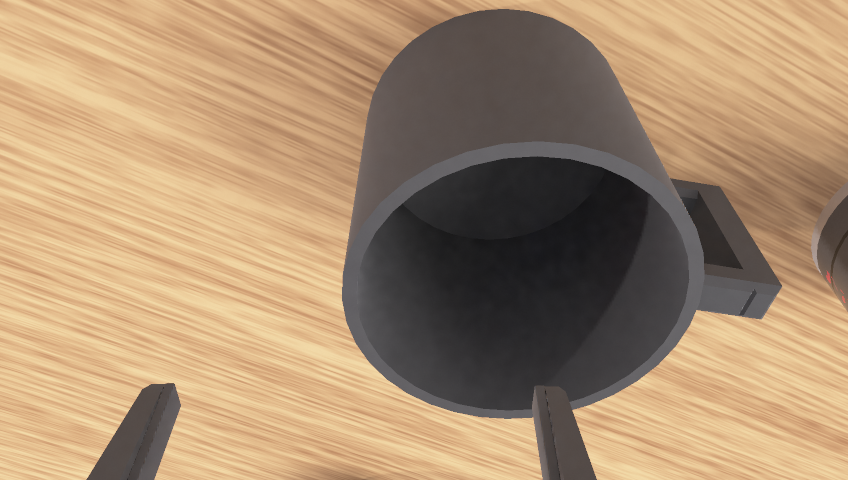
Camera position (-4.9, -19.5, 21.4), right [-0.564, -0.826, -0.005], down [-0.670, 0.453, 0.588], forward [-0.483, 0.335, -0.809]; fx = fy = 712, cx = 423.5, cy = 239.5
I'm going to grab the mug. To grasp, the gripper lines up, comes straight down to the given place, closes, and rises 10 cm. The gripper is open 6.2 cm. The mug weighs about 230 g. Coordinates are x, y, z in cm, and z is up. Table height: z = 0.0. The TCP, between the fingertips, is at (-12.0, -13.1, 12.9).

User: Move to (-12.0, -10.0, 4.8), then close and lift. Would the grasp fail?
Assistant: No.
